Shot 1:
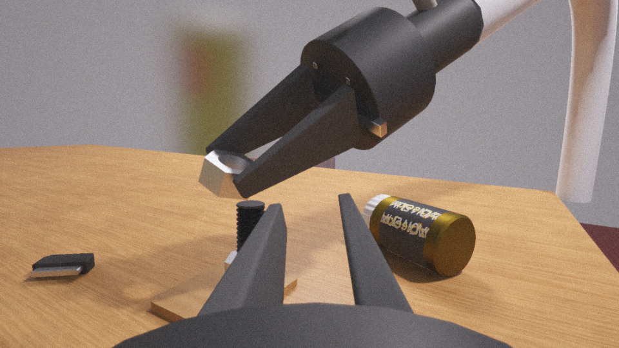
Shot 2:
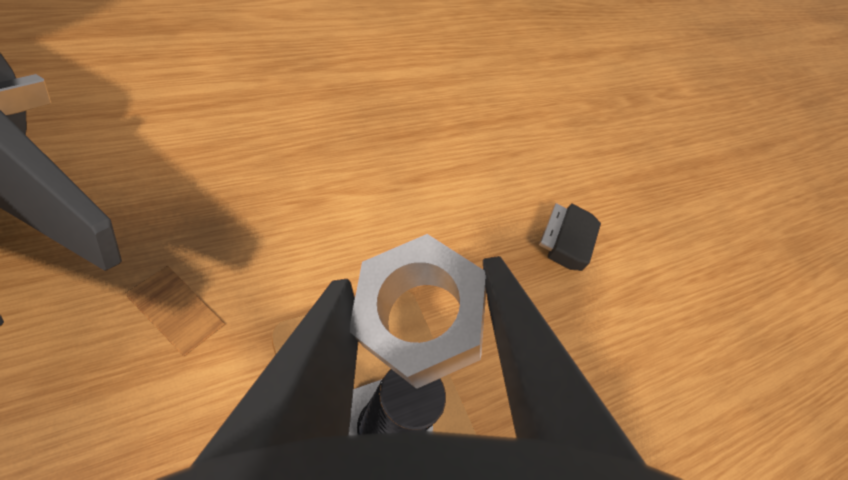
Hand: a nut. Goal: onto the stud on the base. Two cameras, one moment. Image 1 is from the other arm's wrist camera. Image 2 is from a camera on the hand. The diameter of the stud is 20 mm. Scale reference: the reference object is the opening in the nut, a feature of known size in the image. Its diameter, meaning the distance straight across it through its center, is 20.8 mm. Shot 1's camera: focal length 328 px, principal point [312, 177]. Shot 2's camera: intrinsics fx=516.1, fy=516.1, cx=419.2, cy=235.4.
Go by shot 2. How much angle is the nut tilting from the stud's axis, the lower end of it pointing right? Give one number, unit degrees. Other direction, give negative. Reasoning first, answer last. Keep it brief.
Lower end at [425, 320]
10 mm back along its center line: [421, 309]
If it were straight, that would be at [435, 304]
The difference has a component of 13.4 px left
At about 3.73 px/mm, that's 13.4 / 3.73 = 3.6 mm
Its upper end leans asin(3.6 / 10) = 21° that way, so its lower end points right
Answer: +21
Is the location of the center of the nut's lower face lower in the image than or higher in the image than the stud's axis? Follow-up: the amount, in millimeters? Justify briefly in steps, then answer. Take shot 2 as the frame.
Lower end at [425, 320], stud at [414, 393]
Gap along the axis ≈ 13.7 mm
Pushed straight on, it lands at [413, 339]
Its miss has a component of 54.0 px up in the image
Scale that way ≈ 3.34 px/mm
Offset = 54.0 / 3.34 = 16.2 mm
Answer: 16.2 mm higher
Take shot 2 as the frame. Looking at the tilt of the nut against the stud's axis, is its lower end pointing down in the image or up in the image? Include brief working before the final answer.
Lower end at [425, 320]
10 mm back along its center line: [421, 309]
If it were straight, that would be at [435, 304]
The difference has a component of 5.1 px down in the image
At about 3.47 px/mm, that's 5.1 / 3.47 = 1.5 mm
Its upper end leans asin(1.5 / 10) = 9° that way, so its lower end points up in the image
Answer: Up
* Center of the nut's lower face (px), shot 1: [227, 185]
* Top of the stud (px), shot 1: [250, 203]
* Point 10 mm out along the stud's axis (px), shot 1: [250, 188]
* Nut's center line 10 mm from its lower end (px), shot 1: [231, 172]
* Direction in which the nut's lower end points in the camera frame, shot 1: [-0.35, 0.87, 0.35]
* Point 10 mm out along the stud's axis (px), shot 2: [422, 382]
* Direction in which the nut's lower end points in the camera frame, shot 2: [0.12, 0.43, 0.90]
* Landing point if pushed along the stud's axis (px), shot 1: [227, 206]
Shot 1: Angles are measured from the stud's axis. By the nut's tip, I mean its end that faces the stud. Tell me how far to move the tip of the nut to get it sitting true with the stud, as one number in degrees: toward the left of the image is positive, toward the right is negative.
-16°
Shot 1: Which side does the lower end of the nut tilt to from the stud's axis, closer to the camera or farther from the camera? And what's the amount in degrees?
16 deg farther
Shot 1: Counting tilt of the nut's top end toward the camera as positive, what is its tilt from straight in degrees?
16°
